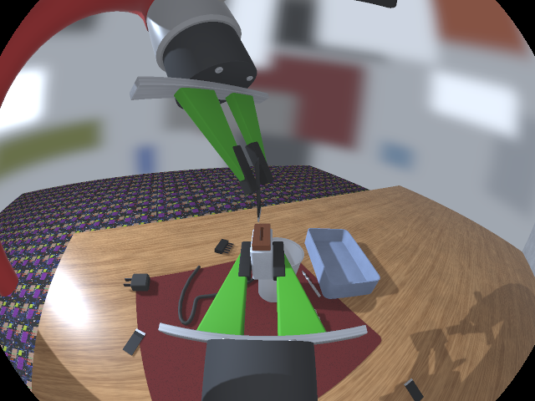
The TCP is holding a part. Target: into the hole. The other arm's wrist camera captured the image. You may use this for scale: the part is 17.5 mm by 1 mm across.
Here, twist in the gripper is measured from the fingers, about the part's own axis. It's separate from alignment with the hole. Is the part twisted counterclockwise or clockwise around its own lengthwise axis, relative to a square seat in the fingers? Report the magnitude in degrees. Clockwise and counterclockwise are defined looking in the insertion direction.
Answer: counterclockwise, 24°
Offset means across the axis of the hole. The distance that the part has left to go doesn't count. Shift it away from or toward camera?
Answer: Toward
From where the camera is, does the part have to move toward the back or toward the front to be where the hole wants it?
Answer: front
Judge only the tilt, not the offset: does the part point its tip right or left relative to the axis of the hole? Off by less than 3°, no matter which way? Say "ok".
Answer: ok
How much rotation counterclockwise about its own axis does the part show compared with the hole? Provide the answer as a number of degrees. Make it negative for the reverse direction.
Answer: -3
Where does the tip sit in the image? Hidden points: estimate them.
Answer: (259, 215)
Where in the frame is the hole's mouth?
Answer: (261, 233)
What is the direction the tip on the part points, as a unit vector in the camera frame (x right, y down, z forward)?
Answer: [0.02, 0.88, 0.48]
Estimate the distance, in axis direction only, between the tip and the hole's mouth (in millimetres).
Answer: 11 mm
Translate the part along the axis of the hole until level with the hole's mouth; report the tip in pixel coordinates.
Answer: (260, 228)
